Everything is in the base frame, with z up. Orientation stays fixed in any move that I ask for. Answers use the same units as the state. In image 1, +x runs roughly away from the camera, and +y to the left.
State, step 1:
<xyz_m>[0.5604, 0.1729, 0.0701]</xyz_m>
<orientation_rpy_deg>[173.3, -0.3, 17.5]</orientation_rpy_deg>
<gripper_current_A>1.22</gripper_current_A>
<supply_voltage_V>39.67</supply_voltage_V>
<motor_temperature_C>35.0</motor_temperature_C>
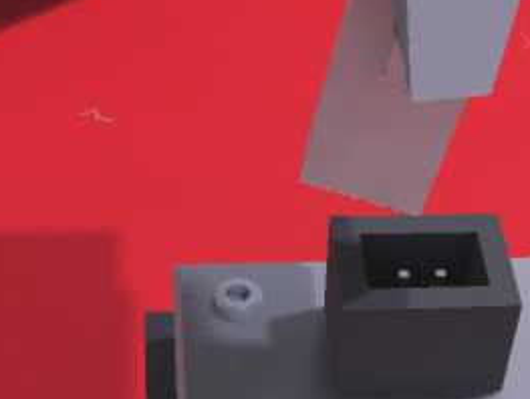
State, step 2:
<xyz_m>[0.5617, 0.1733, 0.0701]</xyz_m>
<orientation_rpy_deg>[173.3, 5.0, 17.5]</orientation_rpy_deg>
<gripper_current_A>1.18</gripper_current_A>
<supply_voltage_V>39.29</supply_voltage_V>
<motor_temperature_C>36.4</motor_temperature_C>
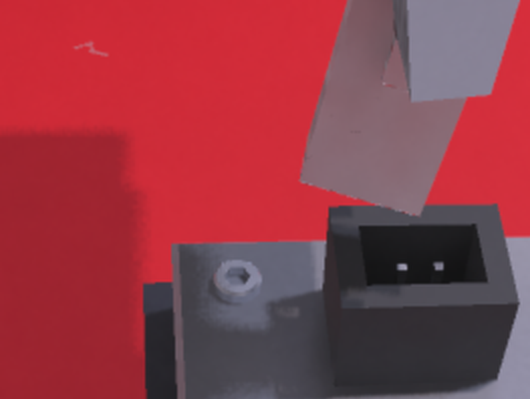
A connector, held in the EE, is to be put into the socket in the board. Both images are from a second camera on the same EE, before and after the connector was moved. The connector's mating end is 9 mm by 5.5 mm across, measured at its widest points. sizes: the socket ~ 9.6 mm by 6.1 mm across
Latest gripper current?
1.18 A
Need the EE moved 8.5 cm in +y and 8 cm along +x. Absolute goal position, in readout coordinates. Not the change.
[0.6417, 0.2583, 0.0701]
